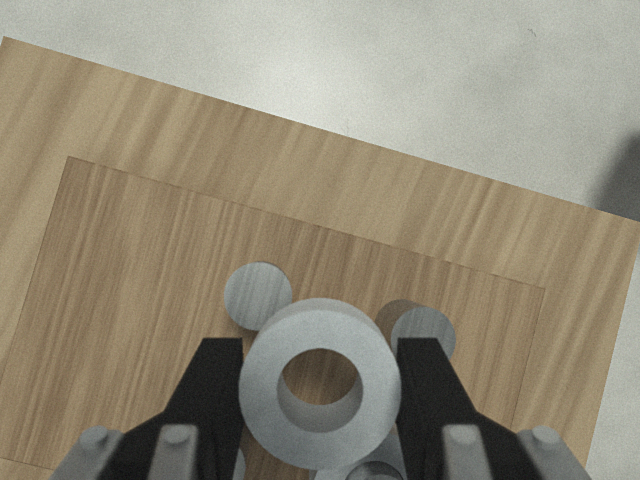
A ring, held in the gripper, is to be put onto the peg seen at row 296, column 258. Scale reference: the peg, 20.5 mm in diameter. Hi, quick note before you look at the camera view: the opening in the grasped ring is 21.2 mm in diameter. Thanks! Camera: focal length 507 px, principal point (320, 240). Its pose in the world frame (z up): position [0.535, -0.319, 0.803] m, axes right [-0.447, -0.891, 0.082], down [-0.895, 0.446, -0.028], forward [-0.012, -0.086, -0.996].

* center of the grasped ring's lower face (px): (319, 368)
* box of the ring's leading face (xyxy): [249, 297, 390, 437]
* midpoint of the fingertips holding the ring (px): (320, 375)
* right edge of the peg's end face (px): (292, 296)
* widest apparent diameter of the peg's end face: 69 px
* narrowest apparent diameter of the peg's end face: 67 px
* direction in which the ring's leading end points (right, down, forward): [0.00, -0.06, 1.00]
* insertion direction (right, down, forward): [-0.08, 0.03, 1.00]
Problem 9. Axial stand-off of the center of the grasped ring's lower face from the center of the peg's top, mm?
Can't tell exactly from nearly end-on: about 0 to 16 mm. A look from the side would help.
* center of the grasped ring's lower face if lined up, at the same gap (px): (256, 299)
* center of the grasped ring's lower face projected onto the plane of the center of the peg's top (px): (316, 359)
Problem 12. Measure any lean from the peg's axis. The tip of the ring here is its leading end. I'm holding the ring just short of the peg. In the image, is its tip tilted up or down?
Up
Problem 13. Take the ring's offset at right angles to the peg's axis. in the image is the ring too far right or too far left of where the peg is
too far right
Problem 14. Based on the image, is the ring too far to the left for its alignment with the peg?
No
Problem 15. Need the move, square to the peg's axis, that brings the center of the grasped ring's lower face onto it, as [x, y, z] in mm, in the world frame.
[25.1, 7.2, 0.0]
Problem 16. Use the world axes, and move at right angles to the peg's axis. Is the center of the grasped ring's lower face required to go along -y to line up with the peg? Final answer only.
no
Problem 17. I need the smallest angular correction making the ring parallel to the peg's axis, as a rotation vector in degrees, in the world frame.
[6, 2, 0]
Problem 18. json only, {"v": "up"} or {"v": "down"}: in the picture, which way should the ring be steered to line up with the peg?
{"v": "up"}
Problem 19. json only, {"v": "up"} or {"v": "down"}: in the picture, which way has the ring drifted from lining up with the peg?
{"v": "down"}
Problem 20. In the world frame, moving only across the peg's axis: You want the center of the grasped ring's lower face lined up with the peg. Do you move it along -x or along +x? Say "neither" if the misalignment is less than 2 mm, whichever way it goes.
+x
